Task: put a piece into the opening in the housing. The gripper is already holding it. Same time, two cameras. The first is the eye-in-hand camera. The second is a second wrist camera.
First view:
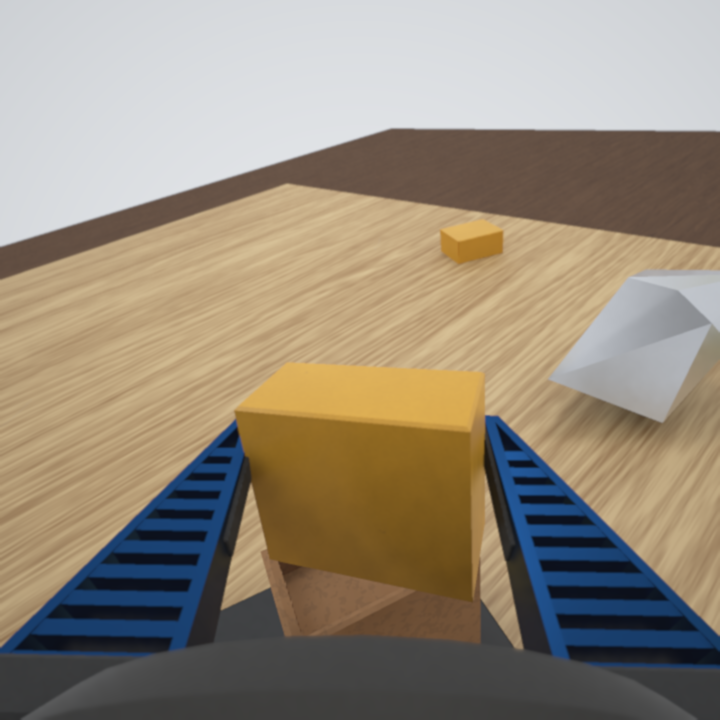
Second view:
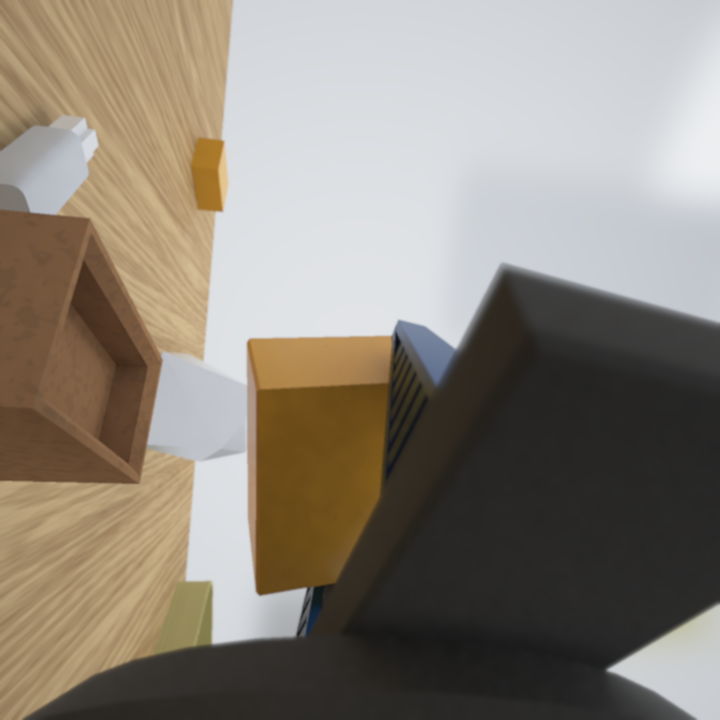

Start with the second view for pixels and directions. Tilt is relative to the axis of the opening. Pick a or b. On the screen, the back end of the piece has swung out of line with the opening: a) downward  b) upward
b

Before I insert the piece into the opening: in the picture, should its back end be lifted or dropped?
Dropped

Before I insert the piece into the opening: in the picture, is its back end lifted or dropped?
Lifted

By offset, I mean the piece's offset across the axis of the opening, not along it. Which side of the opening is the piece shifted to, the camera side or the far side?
The camera side, 5.0 mm.

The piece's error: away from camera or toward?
Toward the camera.

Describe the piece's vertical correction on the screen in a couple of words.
Move it up

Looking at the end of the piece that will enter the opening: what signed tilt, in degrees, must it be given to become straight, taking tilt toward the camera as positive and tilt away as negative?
-8.0°

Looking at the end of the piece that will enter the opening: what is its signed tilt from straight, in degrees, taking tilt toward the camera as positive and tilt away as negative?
8.0°
